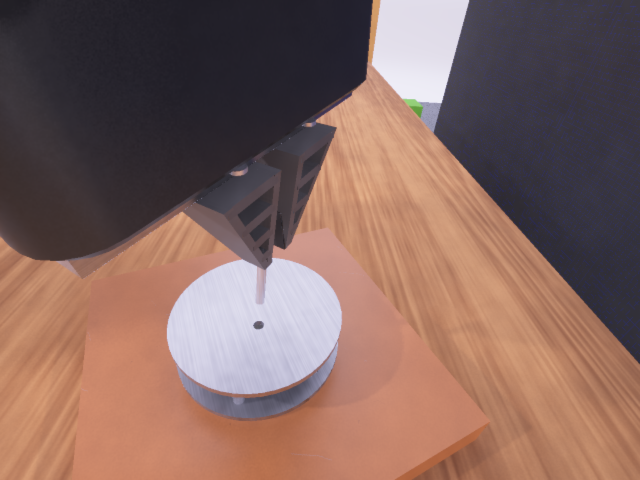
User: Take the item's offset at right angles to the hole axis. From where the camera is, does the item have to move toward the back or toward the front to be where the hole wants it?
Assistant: front

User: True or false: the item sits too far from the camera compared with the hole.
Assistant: True

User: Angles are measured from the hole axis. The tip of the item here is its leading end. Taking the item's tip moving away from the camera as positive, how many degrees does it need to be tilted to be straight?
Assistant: 6°

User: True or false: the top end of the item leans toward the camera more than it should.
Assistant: False

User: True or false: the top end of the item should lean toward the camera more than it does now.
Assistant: True

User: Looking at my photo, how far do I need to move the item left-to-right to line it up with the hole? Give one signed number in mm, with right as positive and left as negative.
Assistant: -1.3 mm

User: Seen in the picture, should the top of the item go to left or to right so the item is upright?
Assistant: left

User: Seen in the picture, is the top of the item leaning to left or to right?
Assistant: right
